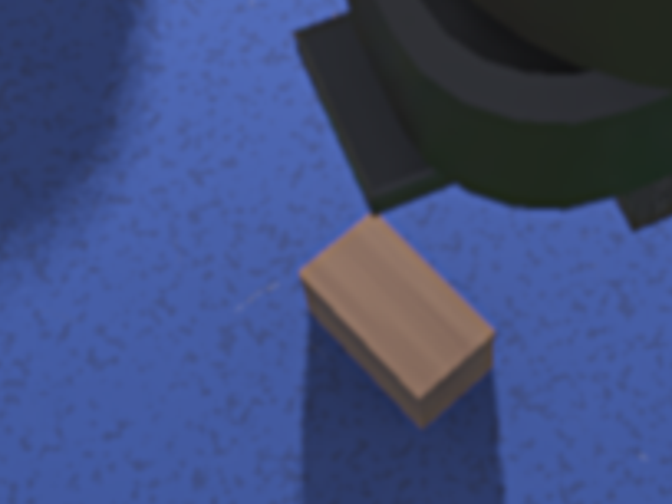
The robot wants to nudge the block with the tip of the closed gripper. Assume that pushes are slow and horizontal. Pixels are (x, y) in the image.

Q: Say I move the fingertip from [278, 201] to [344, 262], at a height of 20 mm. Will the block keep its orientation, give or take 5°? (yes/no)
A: yes
